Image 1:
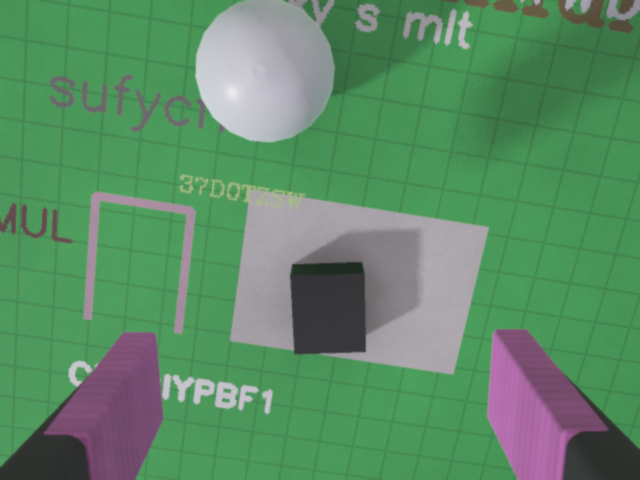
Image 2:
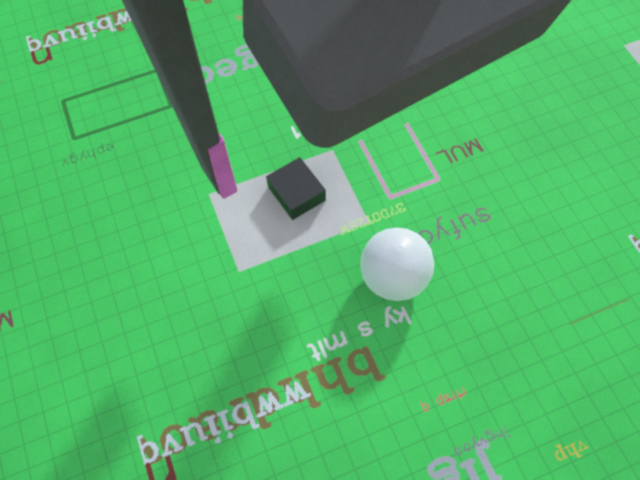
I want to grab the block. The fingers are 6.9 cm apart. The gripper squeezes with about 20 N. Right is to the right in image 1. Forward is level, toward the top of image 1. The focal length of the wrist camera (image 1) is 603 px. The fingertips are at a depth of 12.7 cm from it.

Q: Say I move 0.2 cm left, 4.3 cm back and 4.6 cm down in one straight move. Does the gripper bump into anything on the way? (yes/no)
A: no

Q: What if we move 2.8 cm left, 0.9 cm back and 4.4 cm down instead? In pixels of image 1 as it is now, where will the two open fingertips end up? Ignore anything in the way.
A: (102, 330) and (345, 328)

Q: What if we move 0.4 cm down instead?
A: (165, 368) and (484, 366)

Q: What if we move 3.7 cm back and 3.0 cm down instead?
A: (198, 446) and (450, 444)

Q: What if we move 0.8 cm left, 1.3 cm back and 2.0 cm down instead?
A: (151, 386) and (430, 384)
